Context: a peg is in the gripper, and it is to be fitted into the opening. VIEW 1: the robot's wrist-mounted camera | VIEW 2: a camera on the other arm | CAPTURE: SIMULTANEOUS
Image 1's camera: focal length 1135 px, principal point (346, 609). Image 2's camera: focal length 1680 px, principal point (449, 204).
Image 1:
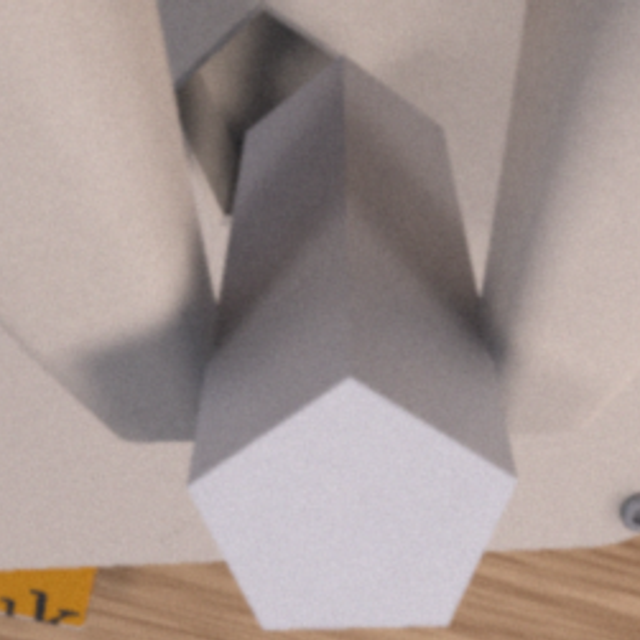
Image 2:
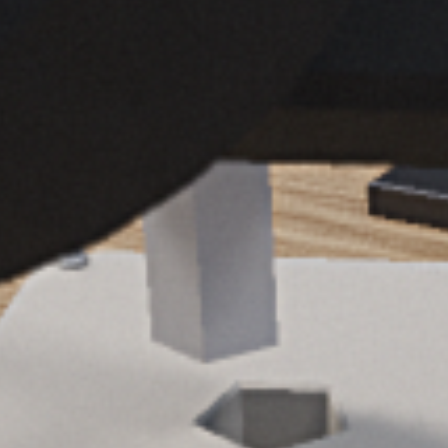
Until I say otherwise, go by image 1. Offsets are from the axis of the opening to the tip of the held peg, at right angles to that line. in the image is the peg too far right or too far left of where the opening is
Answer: too far right
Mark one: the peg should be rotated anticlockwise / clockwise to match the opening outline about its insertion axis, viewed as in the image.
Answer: anticlockwise
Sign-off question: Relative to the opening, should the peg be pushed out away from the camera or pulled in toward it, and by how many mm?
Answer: Out away from the camera, 2 mm
